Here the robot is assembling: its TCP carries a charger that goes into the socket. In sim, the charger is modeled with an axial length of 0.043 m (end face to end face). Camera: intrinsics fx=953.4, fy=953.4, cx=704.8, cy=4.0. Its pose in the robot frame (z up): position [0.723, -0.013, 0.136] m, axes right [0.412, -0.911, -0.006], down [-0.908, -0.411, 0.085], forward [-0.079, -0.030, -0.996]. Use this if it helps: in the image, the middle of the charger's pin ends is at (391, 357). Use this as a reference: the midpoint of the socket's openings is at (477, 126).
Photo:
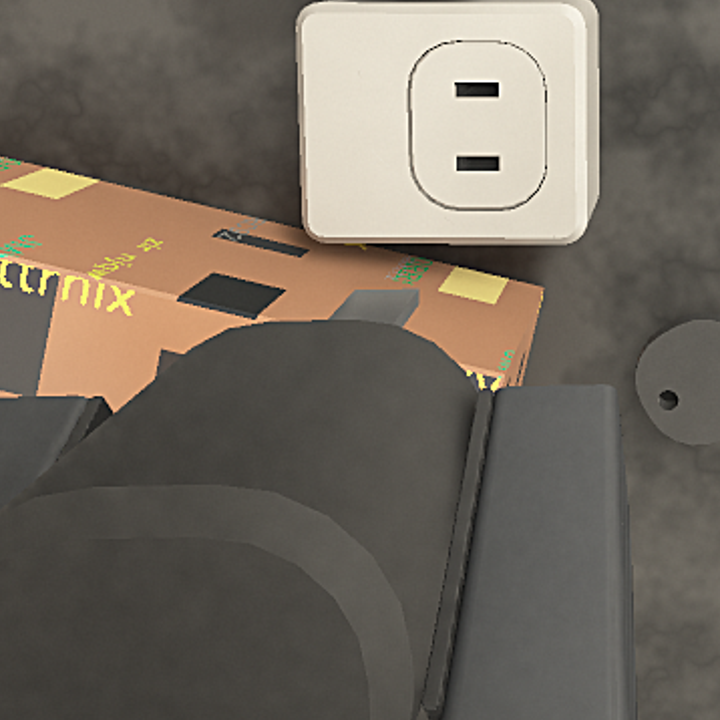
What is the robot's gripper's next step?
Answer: Move the charger 8.2 mm left and 8.3 mm toward the top of the picture. Then push it straight in.
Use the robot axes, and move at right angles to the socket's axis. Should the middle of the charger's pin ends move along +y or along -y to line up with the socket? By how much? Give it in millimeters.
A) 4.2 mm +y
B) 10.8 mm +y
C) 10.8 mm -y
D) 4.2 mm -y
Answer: B
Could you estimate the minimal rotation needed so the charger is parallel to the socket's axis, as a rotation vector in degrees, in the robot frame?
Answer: [-1, -1, 0]
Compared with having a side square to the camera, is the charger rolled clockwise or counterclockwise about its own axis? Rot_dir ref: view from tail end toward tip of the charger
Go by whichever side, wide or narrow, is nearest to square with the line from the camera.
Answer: counterclockwise
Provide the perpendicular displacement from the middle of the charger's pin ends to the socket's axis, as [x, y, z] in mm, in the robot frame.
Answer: [4.2, 10.8, 0.0]
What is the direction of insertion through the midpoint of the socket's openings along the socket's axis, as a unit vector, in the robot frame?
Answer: [0.00, 0.00, -1.00]
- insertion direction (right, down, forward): [0.01, -0.08, 1.00]
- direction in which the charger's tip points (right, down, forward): [-0.02, -0.08, 1.00]
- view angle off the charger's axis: 29°
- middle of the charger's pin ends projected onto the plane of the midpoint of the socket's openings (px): (526, 174)
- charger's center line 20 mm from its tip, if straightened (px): (305, 473)
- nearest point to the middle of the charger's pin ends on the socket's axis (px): (305, 276)
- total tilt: 1°
